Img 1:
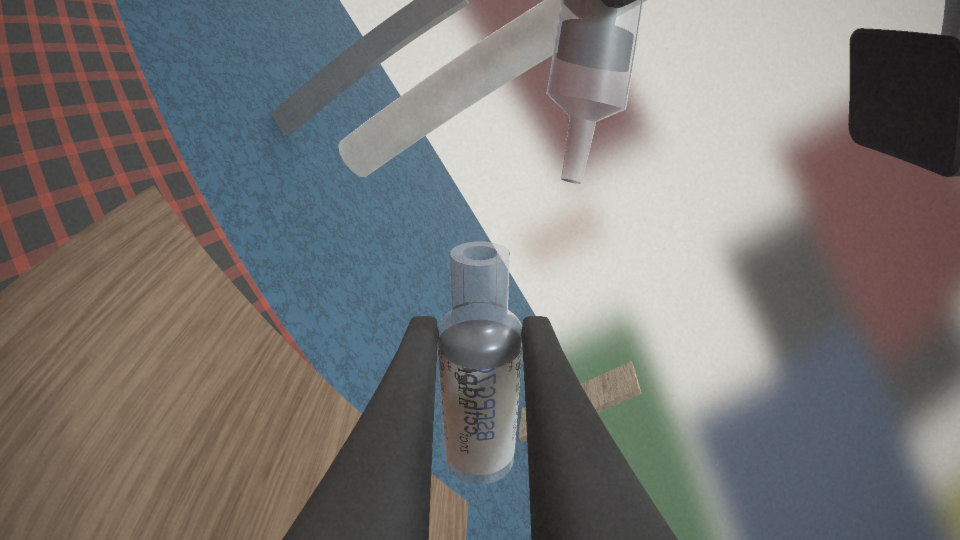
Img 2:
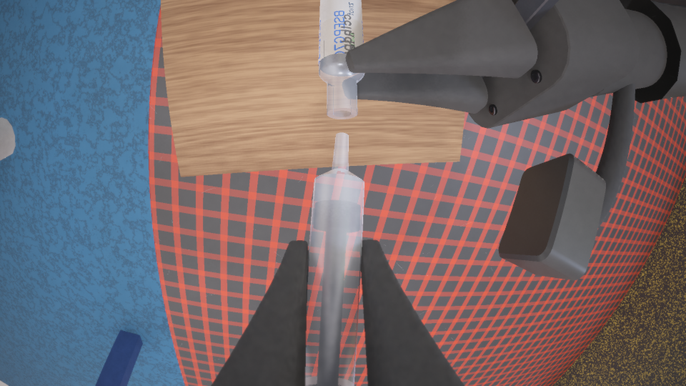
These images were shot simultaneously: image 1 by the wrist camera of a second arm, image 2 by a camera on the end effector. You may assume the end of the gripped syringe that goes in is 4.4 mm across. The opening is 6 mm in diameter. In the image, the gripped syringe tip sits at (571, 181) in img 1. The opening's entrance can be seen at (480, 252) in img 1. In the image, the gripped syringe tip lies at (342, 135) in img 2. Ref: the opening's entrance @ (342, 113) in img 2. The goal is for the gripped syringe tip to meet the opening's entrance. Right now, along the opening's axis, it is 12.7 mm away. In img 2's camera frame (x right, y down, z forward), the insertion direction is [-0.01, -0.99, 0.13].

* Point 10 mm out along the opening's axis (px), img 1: (480, 197)
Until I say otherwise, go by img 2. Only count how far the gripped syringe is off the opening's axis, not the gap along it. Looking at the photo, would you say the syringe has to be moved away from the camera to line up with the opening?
Yes
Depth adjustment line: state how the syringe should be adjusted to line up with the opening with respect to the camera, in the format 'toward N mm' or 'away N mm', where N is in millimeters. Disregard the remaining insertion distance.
away 15.3 mm
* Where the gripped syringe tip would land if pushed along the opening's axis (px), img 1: (565, 250)
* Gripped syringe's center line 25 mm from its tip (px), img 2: (336, 224)
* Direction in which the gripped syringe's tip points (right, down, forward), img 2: [0.06, -0.96, 0.28]
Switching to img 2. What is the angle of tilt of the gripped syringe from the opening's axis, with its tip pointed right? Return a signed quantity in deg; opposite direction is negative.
4
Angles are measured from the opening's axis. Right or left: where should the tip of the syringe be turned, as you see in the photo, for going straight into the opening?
left
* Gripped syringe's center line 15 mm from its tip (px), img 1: (587, 93)
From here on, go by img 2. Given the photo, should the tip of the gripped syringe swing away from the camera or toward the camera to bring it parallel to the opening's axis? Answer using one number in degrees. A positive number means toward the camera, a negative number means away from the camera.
9
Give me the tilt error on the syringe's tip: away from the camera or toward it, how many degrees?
Away from the camera, 9°
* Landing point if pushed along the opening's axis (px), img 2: (341, 94)
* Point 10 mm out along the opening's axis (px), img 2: (342, 142)
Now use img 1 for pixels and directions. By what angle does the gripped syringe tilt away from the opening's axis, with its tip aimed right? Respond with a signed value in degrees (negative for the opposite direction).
-8
